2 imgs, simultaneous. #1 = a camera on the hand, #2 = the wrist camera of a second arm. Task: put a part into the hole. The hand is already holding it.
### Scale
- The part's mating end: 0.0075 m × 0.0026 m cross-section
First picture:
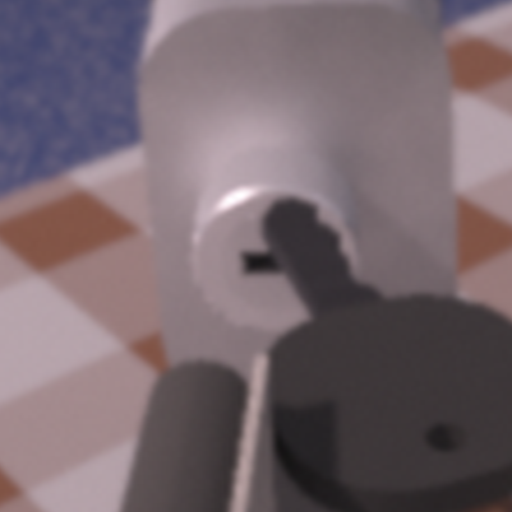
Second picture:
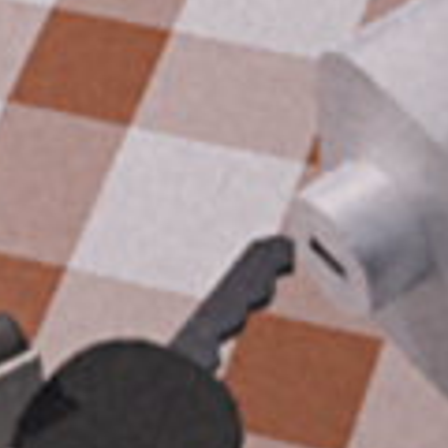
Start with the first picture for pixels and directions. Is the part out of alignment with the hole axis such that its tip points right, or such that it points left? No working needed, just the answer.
left
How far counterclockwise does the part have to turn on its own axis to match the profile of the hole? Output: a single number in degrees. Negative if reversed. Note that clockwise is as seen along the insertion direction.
2
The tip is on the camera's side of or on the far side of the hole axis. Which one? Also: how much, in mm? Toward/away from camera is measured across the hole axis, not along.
11.6 mm to the camera's side
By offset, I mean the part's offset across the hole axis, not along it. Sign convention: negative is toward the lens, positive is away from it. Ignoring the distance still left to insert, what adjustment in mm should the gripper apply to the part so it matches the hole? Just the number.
11.6
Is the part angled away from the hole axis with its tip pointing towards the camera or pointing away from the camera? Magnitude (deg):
1° towards
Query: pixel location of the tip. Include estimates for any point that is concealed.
(284, 207)
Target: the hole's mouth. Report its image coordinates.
(275, 261)
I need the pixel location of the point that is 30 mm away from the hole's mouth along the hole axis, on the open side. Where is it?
(271, 418)
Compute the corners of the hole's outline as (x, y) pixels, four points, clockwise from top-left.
(240, 251), (309, 247), (310, 271), (242, 275)
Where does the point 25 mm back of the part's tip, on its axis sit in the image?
(366, 331)
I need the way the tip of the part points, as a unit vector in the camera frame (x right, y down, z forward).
[-0.39, -0.36, 0.85]
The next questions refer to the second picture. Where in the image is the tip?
(287, 242)
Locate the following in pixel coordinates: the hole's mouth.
(327, 258)
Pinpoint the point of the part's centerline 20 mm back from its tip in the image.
(202, 349)
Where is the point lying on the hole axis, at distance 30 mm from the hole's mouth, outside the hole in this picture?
(149, 367)
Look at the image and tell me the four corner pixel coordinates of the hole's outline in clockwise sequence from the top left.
(309, 232), (344, 269), (345, 283), (310, 246)
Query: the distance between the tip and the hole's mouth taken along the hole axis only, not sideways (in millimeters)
7.5
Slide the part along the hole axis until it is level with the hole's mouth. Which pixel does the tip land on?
(332, 215)
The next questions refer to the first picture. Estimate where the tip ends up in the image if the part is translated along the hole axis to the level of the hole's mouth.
(285, 174)
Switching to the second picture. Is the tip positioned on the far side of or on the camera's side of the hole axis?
camera's side
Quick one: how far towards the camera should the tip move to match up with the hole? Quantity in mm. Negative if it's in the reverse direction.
-10.7
